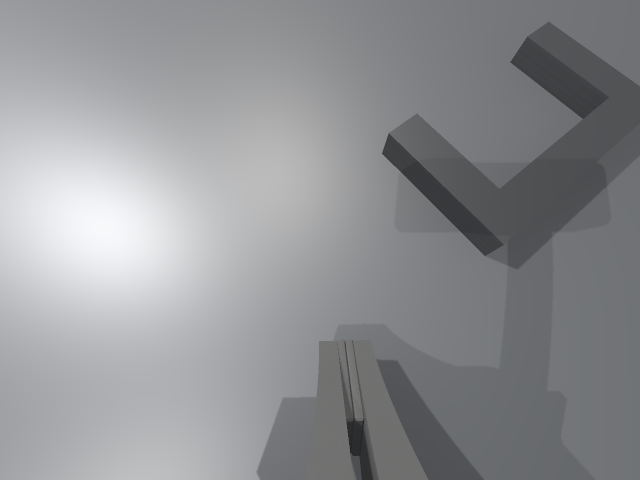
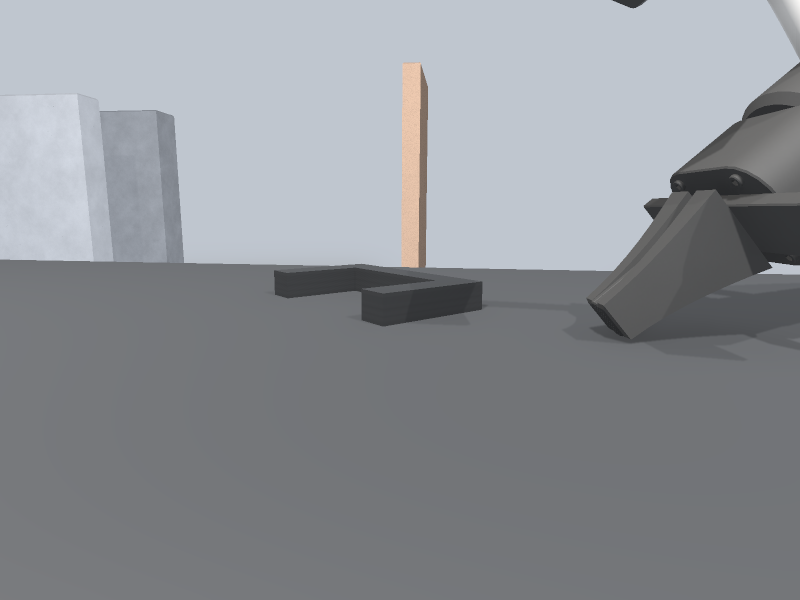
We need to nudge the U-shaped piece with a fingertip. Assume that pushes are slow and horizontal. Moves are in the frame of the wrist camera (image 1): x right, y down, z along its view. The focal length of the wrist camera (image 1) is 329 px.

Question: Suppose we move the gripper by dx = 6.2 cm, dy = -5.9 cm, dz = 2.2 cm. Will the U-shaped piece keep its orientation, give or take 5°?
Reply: Yes.

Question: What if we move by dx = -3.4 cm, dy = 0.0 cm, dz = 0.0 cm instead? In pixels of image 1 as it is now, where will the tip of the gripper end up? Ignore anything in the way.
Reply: [243, 357]

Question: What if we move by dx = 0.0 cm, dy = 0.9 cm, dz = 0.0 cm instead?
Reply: [343, 383]
